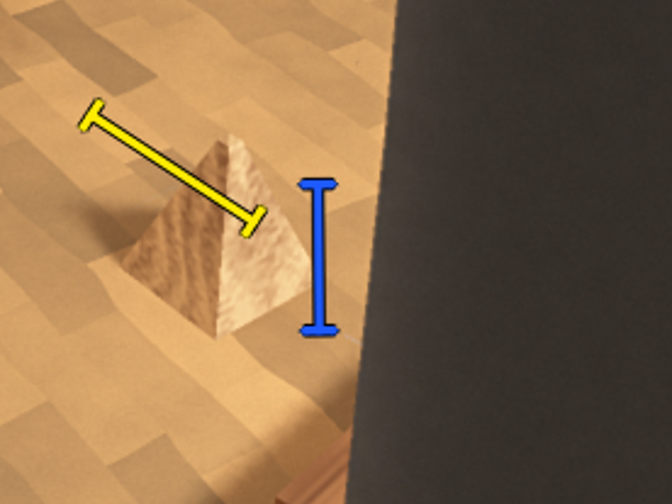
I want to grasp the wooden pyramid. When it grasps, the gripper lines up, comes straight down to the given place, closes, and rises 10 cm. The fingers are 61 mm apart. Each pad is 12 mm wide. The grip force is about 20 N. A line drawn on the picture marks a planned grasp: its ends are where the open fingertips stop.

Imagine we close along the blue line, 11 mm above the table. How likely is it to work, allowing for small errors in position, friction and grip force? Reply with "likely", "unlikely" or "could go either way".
unlikely
